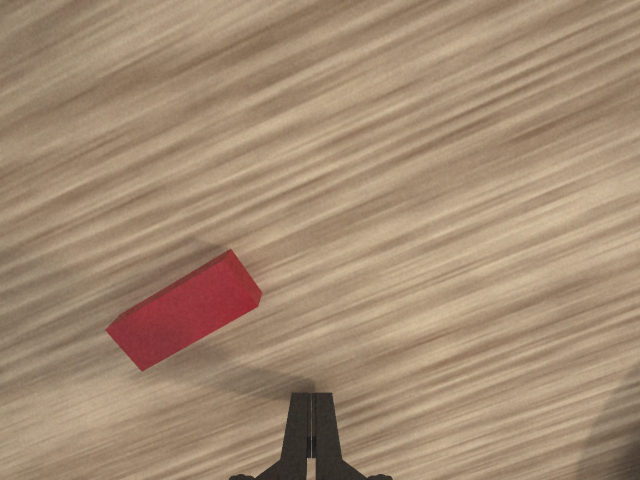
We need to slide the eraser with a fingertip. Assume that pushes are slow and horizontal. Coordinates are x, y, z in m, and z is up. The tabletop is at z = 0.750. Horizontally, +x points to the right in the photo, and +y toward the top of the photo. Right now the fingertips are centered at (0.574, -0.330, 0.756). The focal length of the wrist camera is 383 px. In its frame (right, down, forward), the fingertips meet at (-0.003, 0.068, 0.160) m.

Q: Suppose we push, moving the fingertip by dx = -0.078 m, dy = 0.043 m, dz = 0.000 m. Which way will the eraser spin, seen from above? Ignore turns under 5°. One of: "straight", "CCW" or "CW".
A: CW
